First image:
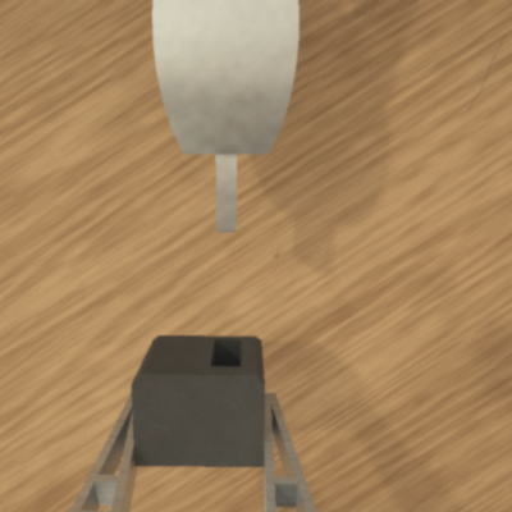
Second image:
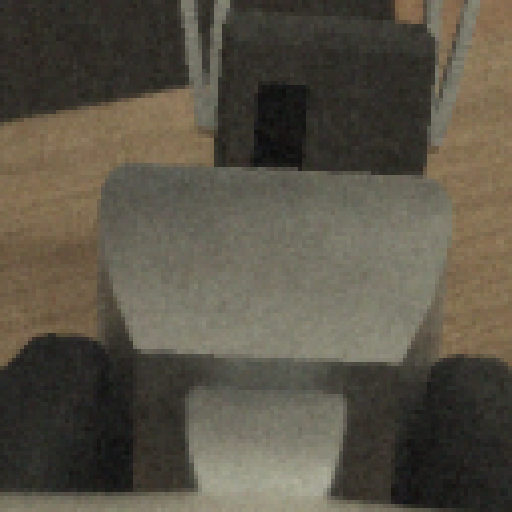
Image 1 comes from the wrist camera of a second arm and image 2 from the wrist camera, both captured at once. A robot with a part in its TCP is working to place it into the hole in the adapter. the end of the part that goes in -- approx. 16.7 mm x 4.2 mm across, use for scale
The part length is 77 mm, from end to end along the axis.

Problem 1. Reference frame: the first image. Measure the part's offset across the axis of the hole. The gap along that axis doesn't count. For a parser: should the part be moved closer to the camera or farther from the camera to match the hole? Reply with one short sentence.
It should be moved closer to the camera.
